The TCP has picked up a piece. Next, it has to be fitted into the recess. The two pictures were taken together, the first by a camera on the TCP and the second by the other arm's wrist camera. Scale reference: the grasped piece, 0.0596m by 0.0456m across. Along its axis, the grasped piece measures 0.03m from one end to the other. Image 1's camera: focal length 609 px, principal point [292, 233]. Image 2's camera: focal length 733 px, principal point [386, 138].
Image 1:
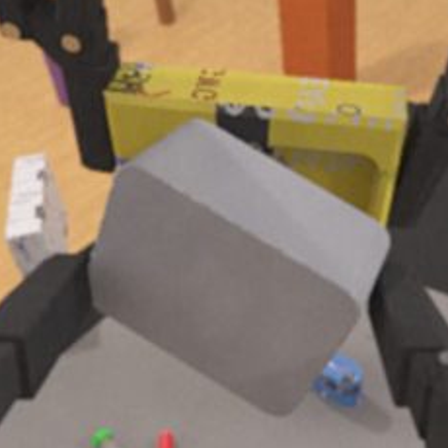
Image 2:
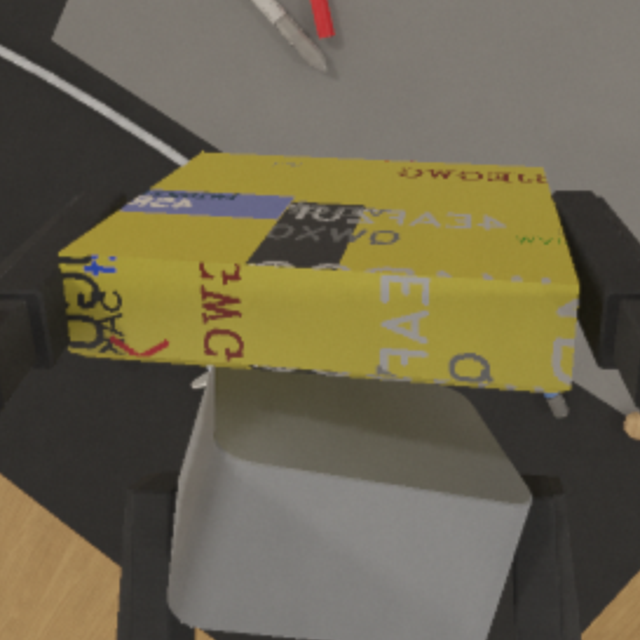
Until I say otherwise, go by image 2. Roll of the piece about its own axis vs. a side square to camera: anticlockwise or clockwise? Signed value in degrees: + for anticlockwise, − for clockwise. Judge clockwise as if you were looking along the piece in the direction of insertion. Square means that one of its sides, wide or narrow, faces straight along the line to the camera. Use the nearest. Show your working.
Across its leading end, its midline runs from [215, 389] to [497, 440]
Square to the camera, that would run from [223, 368] to [508, 466]
So it's rolled about 19° clockwise
So: -19
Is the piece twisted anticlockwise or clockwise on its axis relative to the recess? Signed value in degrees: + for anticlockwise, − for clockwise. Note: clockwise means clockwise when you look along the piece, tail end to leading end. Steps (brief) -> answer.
Across its leading end, its midline runs from [215, 389] to [497, 440]
Matched to the recess, that would run from [223, 368] to [508, 465]
So it's rolled about 19° clockwise
So: -19
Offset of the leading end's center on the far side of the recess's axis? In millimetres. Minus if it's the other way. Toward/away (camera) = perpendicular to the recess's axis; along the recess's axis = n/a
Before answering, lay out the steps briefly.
Image 2: leading end at [363, 416], recess at [373, 290]
Image 1: leading end at [259, 237], recess at [270, 210]
Let g be the gap along the axis, d the offset away from image 2's camera, and s the offset to the right in image 2
s ≈ -1.9 mm
In image 2 it looks 24.5 mm out along the axis: 0.9 g - 0.43 d = 24.5
In image 1 it looks 7.7 mm out along the axis: 0.66 g + 0.75 d + 0.02 s = 7.7
Solving: g = 22.6 mm, d = -9.6 mm
So: -9.6
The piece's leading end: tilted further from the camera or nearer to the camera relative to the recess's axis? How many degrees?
Further, 9 deg
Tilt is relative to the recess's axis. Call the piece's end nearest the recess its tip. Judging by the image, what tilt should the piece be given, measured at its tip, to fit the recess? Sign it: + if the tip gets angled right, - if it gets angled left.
-16°
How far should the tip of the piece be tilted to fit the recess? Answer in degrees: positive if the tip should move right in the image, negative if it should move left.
-16°
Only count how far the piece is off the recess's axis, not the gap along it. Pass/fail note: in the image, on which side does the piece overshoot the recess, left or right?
Left
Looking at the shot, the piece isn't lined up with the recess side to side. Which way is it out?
Left
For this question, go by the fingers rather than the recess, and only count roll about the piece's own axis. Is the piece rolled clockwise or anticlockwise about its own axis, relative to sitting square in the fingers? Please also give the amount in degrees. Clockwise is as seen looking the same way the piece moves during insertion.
Clockwise, 22 deg
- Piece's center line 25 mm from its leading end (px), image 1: [217, 289]
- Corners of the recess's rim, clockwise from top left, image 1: [163, 134], [384, 155], [362, 274], [176, 255]
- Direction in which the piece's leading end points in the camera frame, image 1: [0.34, -0.48, 0.81]
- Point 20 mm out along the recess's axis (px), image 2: [373, 378]
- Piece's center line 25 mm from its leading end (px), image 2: [327, 531]
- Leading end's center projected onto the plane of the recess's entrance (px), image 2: [364, 311]
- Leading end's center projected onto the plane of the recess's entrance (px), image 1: [269, 184]
